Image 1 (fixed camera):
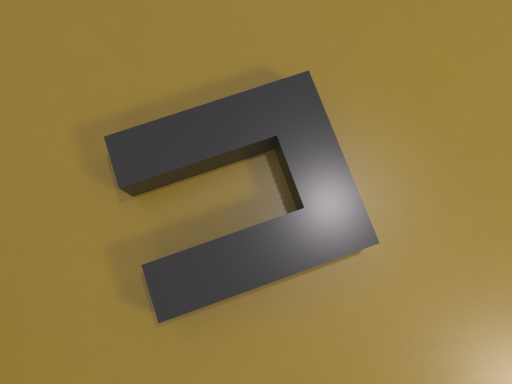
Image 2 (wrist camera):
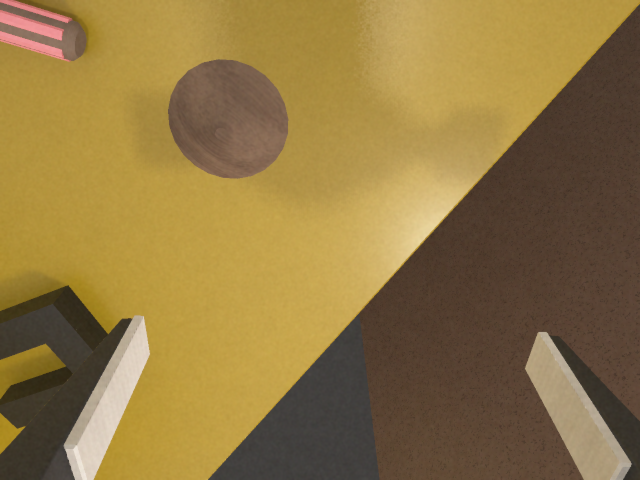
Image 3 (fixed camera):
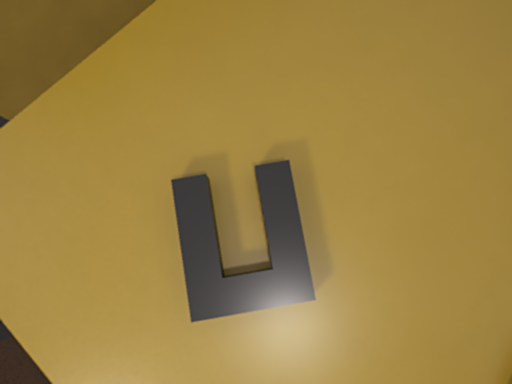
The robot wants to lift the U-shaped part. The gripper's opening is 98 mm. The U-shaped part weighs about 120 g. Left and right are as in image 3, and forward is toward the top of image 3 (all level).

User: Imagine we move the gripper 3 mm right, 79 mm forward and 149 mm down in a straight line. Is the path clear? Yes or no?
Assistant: Yes
